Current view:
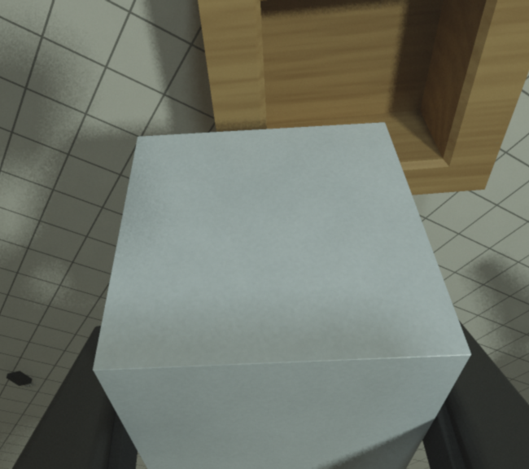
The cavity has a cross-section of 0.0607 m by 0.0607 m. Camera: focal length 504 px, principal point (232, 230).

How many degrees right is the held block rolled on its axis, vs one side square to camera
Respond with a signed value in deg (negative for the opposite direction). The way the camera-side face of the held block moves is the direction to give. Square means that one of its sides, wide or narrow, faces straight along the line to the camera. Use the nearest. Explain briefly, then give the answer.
Across its leading end, its midline runs from (158, 221) to (367, 210)
Square to the camera, that would run from (159, 223) to (368, 208)
So it's rolled about 2° right
Answer: 2

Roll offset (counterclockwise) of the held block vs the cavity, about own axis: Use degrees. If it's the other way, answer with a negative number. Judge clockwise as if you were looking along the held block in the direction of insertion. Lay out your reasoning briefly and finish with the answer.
Across its leading end, its midline runs from (158, 221) to (367, 210)
Matched to the cavity, that would run from (159, 223) to (368, 208)
So it's rolled about 2° clockwise
Answer: -2

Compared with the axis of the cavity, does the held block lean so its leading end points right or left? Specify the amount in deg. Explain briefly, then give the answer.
Leading end at (262, 216)
50 mm back along its center line: (275, 397)
If it were straight, that would be at (276, 398)
The difference has a component of 0.6 px left
At about 5.04 px/mm, that's 0.6 / 5.04 = 0.1 mm
Its back end leans asin(0.1 / 50) = 0° that way
Answer: 0 deg

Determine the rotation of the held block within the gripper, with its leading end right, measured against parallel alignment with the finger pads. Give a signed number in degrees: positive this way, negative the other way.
0

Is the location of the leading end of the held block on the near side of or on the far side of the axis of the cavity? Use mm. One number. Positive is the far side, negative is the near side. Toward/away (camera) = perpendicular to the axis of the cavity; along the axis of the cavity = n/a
0.5

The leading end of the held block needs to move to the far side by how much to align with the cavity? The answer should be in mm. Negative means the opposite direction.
-0.5

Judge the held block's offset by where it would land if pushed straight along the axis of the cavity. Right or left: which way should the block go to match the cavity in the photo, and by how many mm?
Right, 34.7 mm

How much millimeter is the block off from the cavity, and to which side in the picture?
34.7 mm to the left

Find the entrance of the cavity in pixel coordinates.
(364, 93)

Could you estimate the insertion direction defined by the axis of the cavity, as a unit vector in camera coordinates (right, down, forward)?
[-0.02, -0.73, 0.68]

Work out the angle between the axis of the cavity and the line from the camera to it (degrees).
35 deg

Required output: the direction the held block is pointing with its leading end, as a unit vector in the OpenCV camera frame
[-0.01, -0.73, 0.68]

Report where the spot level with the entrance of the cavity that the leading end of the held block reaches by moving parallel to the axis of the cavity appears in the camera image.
(255, 122)
